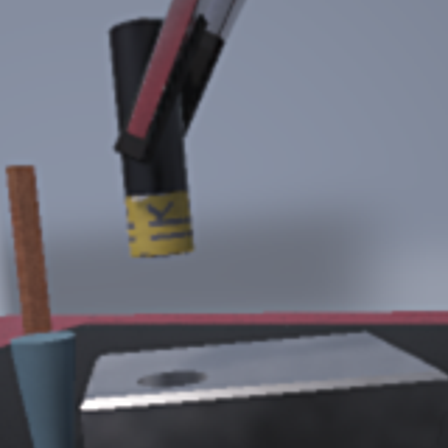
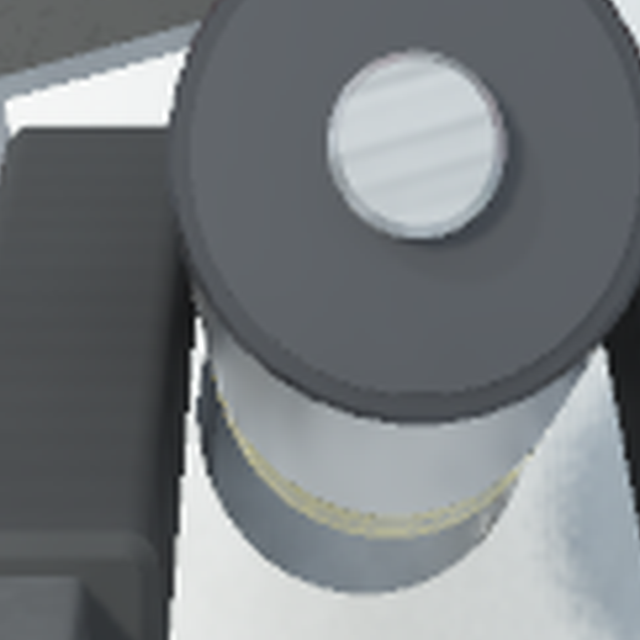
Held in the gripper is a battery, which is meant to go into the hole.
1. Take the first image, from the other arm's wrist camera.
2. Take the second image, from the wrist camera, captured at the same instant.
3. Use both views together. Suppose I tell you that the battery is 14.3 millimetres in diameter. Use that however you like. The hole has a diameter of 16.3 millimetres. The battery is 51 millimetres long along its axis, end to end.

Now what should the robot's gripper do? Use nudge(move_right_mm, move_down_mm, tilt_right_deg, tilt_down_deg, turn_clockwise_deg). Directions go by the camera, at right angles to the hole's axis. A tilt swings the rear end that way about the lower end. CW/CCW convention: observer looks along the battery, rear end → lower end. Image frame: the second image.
nudge(-0.6, -0.1, 0, 0, 0)
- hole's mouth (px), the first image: [172, 379]
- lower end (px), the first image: [162, 254]
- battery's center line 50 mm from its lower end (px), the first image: [140, 26]
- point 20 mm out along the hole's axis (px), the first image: [164, 291]
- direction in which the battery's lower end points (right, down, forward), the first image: [0.10, 0.99, 0.09]
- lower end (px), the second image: [387, 346]
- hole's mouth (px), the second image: [363, 407]
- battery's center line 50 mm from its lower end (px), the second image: [415, 149]
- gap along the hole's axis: 2.82 cm
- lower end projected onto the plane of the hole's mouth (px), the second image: [376, 409]
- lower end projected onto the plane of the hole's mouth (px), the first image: [173, 378]
